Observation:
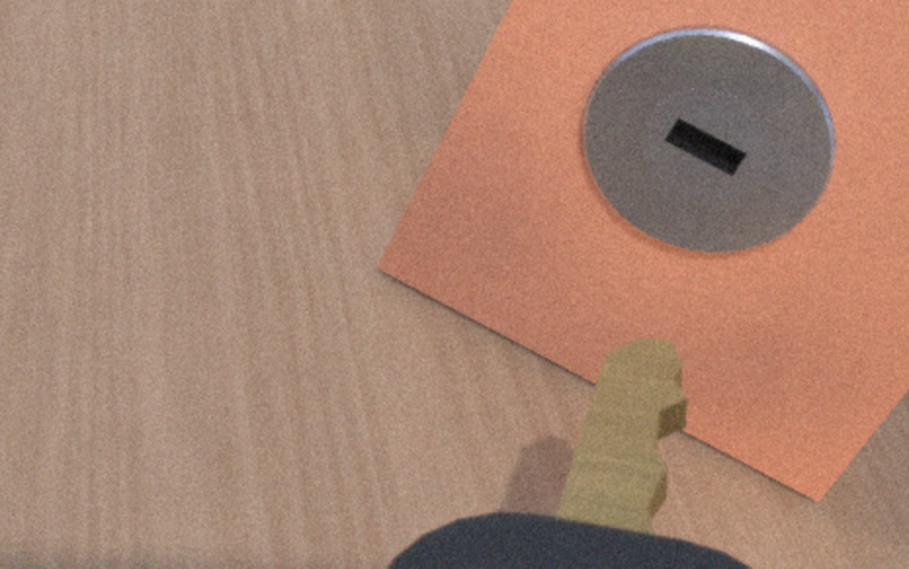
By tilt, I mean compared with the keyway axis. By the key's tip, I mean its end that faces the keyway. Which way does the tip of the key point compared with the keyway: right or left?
Right

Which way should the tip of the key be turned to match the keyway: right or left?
Left

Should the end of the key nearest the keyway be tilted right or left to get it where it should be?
left

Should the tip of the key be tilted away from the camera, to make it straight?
No

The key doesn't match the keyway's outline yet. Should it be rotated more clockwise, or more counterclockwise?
It should be rotated more clockwise.

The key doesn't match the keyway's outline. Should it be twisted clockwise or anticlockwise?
clockwise

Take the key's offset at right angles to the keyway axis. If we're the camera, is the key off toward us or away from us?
away from us

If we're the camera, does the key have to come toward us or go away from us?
toward us

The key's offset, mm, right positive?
-0.8 mm

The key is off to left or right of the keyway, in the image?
Left
